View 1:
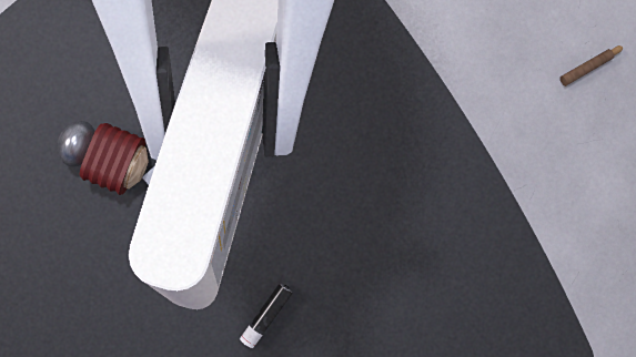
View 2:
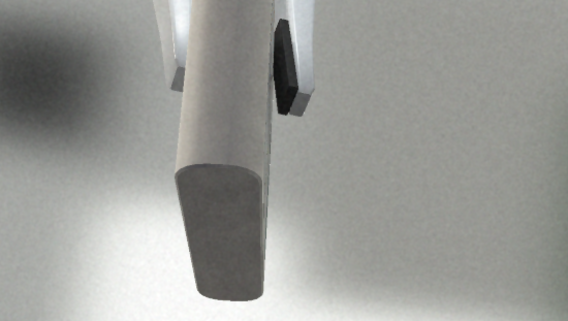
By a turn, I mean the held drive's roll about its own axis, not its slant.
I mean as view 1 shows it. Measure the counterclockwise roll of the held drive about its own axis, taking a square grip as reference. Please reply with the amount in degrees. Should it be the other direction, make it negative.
-18.0
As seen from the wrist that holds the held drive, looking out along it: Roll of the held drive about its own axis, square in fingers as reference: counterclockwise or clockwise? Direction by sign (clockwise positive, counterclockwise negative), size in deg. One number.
18.0
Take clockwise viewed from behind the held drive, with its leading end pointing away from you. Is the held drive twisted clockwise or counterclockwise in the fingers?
Clockwise
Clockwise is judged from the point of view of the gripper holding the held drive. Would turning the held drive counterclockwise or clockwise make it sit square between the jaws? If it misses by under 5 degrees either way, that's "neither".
Counterclockwise
